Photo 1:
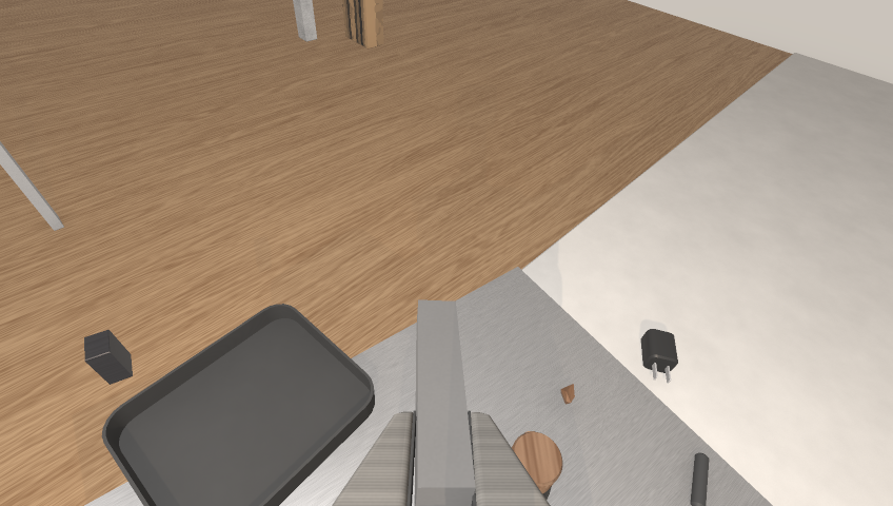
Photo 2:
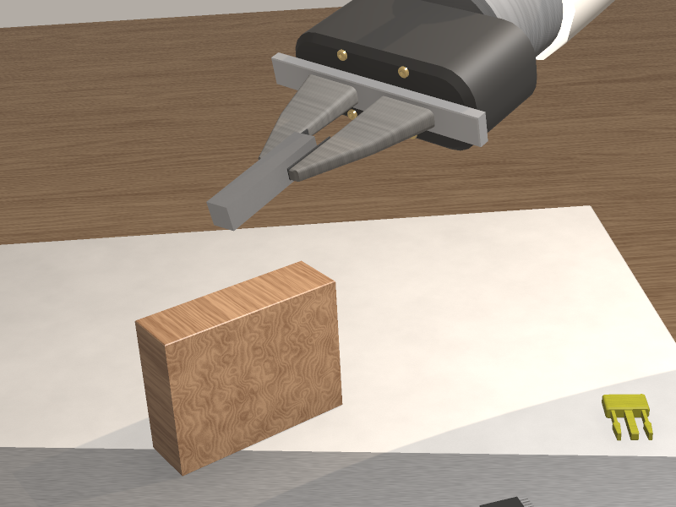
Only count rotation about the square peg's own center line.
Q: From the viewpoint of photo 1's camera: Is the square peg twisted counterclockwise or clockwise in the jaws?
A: Clockwise
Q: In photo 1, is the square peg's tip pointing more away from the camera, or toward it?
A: Away
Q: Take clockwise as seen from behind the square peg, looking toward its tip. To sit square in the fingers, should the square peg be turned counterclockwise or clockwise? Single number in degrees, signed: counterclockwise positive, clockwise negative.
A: 4
